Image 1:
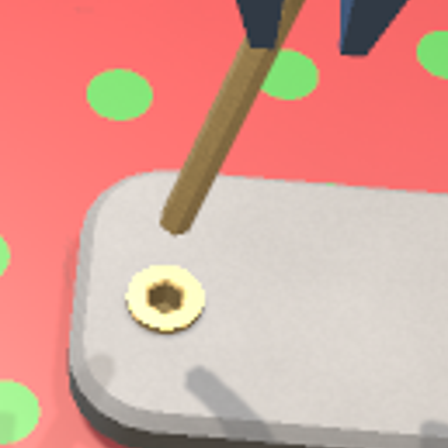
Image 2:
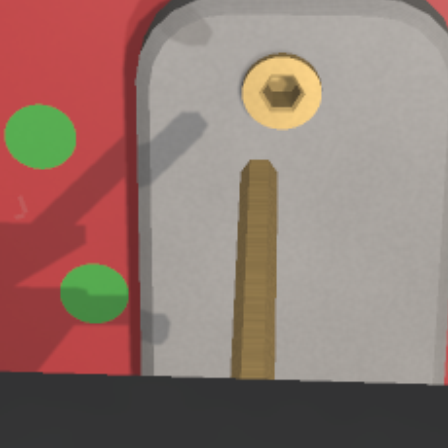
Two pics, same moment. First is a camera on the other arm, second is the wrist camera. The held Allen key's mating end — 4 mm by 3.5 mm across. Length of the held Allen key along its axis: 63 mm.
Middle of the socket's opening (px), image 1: (165, 296)
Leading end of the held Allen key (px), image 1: (174, 223)
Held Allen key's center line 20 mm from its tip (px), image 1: (222, 124)
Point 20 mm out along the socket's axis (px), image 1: (175, 204)
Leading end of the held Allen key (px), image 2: (259, 171)
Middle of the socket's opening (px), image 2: (282, 93)
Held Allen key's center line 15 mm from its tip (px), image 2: (256, 270)
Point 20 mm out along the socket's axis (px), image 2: (282, 173)
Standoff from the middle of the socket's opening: 2.0 cm
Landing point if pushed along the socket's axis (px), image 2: (261, 93)
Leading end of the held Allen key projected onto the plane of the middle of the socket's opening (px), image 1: (164, 312)
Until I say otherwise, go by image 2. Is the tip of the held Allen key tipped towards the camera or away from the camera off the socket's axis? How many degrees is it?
Towards, 12°
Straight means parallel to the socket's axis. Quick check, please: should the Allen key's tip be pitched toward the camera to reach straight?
No
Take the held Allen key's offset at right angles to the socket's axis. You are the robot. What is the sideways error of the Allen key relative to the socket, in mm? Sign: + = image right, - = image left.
-2 mm
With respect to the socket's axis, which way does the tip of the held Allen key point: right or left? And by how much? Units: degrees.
0°
